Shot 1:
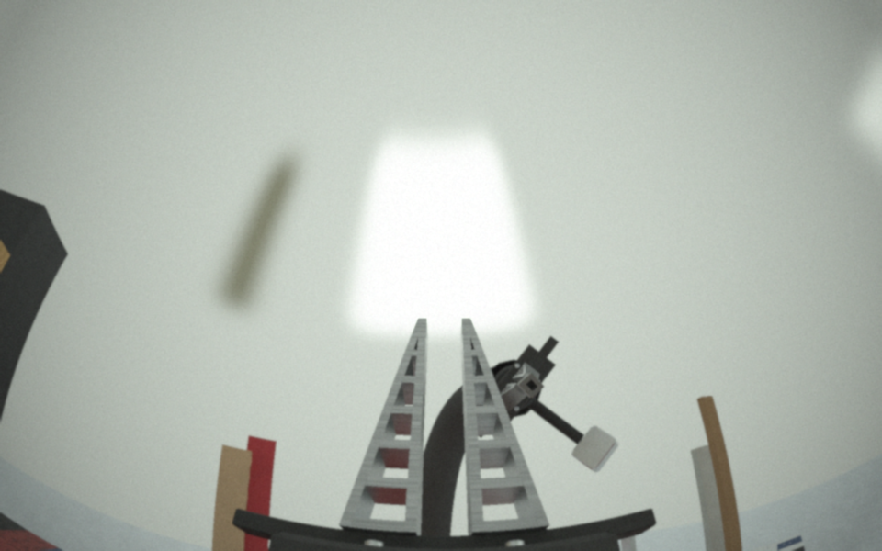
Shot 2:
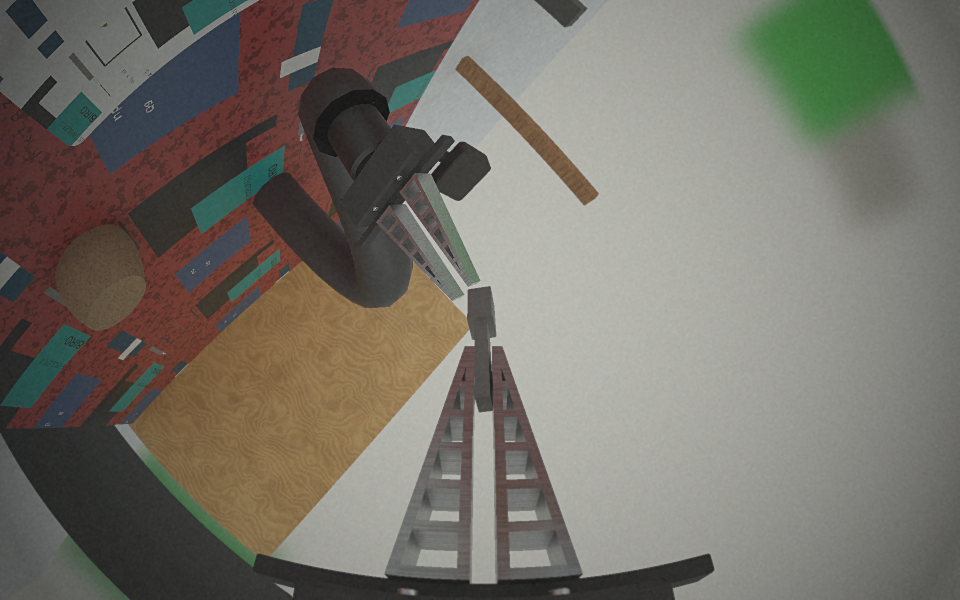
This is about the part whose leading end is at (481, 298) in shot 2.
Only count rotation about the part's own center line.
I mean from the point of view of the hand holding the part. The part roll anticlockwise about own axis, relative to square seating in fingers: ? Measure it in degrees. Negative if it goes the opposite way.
9
